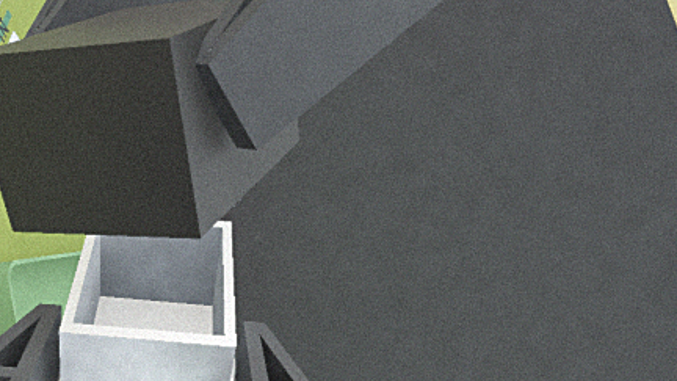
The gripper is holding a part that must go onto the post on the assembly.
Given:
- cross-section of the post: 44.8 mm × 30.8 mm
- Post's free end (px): (156, 269)
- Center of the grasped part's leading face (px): (169, 183)
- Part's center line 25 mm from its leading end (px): (144, 43)
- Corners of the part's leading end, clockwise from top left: (12, 232), (147, 145), (299, 142), (201, 239)
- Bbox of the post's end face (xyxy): [59, 209, 235, 346]
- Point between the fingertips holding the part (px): (120, 99)
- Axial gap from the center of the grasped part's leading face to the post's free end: 17 mm
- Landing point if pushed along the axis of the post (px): (163, 259)
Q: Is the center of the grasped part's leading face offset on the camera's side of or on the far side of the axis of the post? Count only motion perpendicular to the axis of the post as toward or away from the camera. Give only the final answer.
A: Far side
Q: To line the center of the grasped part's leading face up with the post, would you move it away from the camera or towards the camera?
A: Towards
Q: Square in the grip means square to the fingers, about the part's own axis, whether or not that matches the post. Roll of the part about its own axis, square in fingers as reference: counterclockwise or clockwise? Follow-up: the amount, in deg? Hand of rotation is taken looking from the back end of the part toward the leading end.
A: Counterclockwise, 23.2 degrees
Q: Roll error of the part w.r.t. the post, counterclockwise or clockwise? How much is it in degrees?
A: Clockwise, 23.2 degrees
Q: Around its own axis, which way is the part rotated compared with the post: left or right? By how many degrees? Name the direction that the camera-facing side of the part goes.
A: Left, 23.2 degrees
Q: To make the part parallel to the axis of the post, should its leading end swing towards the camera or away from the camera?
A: Away
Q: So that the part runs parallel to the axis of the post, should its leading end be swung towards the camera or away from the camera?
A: Away
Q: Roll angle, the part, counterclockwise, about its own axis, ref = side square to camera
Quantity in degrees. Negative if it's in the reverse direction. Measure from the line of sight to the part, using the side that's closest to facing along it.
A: -29.5
